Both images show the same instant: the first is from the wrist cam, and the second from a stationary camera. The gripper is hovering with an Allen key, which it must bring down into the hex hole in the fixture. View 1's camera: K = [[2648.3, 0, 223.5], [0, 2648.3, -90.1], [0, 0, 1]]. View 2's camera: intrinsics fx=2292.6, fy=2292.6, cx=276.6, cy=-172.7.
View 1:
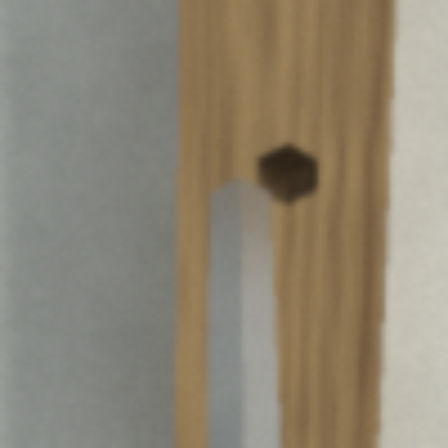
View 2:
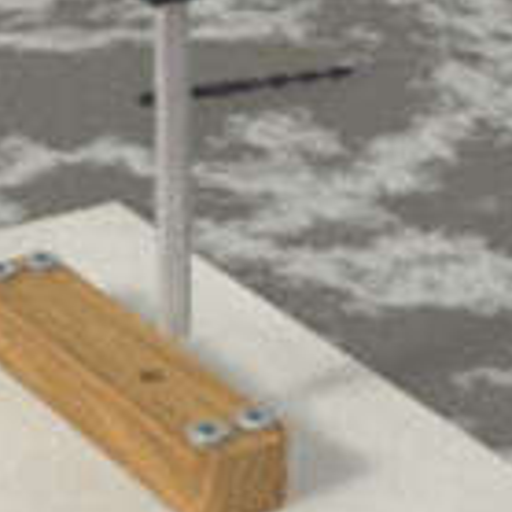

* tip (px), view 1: [240, 206]
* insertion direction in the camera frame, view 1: [0.05, -0.32, 0.95]
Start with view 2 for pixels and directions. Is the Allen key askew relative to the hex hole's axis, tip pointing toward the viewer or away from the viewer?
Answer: away
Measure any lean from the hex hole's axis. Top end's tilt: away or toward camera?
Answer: toward
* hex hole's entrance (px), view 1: [287, 174]
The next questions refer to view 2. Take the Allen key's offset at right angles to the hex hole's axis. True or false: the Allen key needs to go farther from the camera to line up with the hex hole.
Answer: False
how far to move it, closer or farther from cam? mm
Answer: closer, 1.7 mm
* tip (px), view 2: [174, 332]
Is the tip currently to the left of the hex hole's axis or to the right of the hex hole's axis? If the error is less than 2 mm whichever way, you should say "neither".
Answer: right
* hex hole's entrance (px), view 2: [154, 376]
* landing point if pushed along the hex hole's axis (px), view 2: [173, 371]
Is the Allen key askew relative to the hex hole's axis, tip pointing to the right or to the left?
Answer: right
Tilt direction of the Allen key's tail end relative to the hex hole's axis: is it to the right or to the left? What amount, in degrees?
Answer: 2° left
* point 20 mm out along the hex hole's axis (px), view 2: [157, 257]
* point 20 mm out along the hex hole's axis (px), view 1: [279, 289]
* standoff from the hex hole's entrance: 6.6 mm
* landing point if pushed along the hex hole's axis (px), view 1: [243, 171]
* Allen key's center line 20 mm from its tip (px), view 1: [241, 323]
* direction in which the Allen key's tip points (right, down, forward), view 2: [-0.01, 0.96, 0.28]
